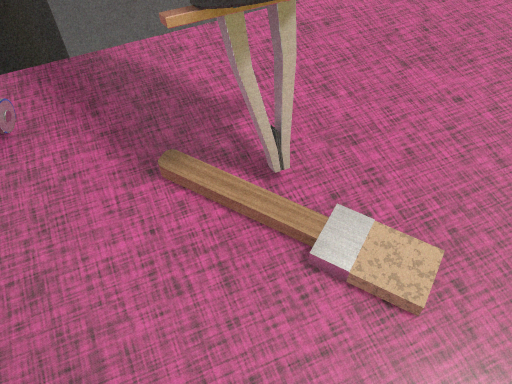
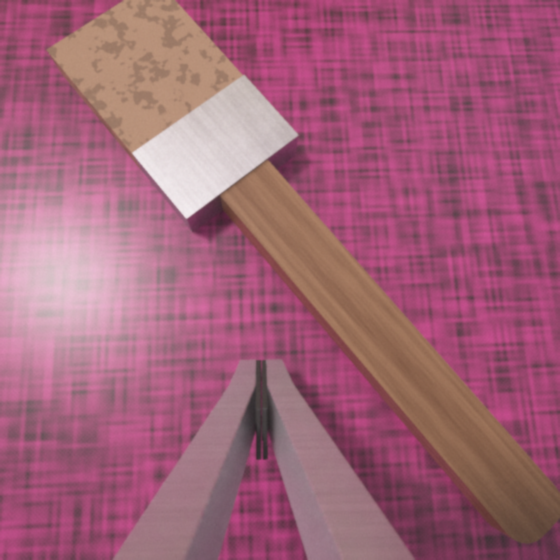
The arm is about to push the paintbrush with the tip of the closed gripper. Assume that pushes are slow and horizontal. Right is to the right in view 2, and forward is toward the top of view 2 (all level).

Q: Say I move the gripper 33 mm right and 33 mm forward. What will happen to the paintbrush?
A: It slides, and turns counterclockwise by about 20° (seen from above).
